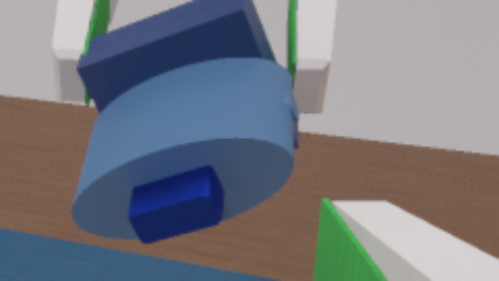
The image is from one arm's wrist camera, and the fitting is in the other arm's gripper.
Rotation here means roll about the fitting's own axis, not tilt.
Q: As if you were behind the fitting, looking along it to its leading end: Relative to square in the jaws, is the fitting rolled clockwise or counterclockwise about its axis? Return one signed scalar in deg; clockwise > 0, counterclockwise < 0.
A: 24
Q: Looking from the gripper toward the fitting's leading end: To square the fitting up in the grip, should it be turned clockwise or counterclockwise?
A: Counterclockwise
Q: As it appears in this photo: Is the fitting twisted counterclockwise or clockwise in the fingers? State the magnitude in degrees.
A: Counterclockwise, 24°
